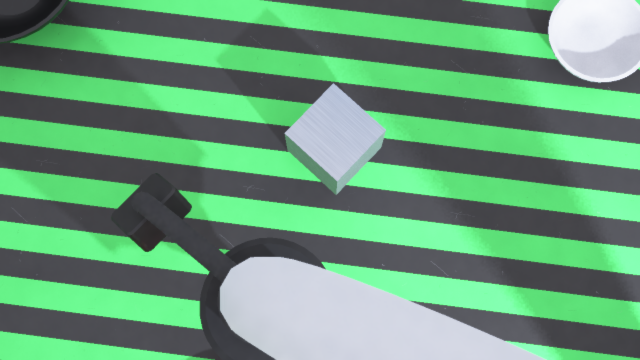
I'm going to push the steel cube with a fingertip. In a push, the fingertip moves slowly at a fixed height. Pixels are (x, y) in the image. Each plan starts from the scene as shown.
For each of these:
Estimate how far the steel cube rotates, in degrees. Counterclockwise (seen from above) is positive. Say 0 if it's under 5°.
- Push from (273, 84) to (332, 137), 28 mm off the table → 0
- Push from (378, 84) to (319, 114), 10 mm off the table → 41
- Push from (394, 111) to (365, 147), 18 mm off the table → -29
